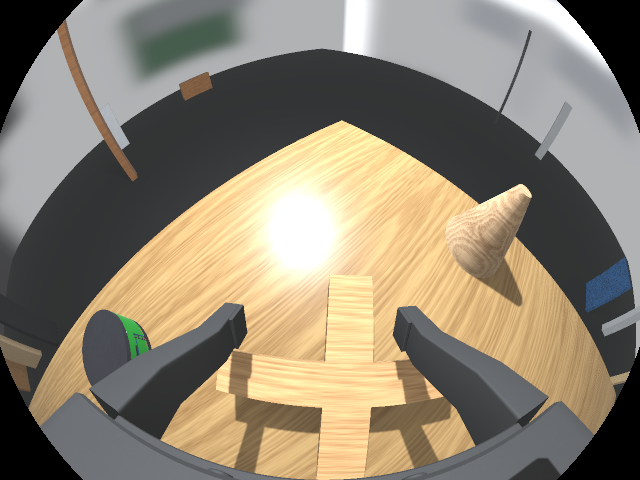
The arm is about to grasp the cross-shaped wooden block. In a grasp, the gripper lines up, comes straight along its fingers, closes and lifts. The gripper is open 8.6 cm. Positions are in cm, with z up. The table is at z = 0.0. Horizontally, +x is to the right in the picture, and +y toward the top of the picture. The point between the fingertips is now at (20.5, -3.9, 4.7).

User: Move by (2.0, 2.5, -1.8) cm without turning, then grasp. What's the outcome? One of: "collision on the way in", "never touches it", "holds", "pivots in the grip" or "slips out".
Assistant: holds

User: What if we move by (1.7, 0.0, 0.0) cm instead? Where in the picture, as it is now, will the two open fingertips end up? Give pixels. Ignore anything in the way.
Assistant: (274, 321) and (421, 318)

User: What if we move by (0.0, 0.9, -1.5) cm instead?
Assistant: (254, 308) and (386, 311)
